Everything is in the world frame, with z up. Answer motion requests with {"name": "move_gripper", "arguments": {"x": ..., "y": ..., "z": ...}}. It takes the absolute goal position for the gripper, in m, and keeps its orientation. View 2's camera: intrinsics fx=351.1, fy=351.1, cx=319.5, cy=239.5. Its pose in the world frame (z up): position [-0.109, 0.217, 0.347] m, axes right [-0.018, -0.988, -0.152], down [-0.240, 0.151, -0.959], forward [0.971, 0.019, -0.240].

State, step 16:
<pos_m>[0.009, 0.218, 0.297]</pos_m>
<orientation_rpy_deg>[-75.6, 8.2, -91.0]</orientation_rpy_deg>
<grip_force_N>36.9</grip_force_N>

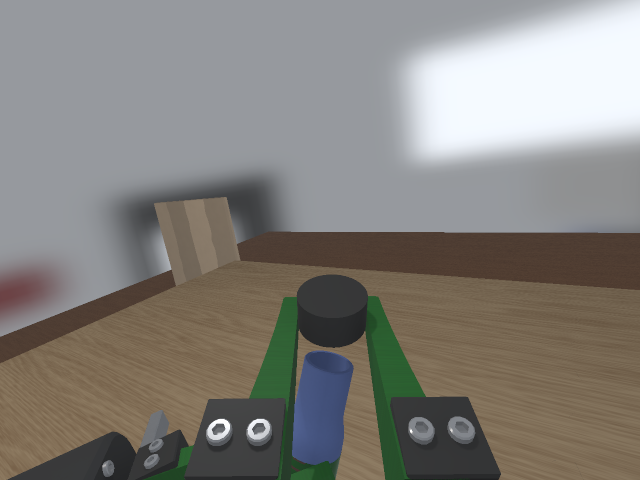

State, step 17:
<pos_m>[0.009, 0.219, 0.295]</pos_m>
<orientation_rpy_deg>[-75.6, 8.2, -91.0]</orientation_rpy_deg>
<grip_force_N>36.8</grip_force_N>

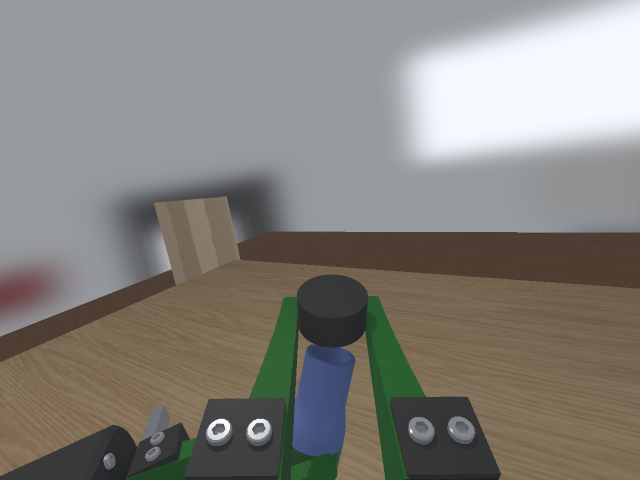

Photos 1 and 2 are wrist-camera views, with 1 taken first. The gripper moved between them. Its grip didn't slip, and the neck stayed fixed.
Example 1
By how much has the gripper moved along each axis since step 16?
[0.000, 0.001, -0.002]

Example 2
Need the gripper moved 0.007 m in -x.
{"name": "move_gripper", "arguments": {"x": 0.002, "y": 0.219, "z": 0.295}}
